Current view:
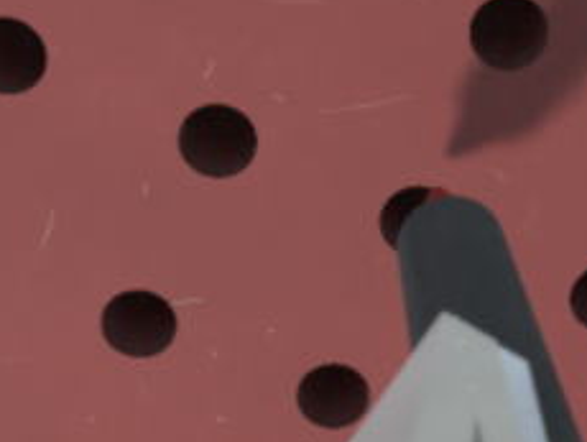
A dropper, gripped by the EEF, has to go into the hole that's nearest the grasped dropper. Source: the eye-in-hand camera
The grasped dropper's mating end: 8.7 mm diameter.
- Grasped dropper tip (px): (437, 193)
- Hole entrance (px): (417, 221)
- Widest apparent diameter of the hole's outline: 77 px
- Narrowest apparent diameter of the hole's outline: 71 px
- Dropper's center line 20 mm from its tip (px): (454, 261)
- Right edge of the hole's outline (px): (455, 217)
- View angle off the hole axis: 23°
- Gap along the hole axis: 6.9 mm
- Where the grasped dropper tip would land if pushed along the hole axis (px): (434, 171)
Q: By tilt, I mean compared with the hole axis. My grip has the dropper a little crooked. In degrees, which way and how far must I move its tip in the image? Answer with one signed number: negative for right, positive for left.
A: -2°
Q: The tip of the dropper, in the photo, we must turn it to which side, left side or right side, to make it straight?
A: right
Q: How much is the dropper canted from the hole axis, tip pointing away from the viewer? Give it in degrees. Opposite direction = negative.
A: 3
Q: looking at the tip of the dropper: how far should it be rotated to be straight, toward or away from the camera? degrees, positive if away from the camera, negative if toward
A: -3°
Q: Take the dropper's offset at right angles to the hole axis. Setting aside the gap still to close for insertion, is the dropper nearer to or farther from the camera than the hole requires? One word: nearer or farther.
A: nearer
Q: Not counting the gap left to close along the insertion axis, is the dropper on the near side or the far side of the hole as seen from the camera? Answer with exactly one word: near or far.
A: near
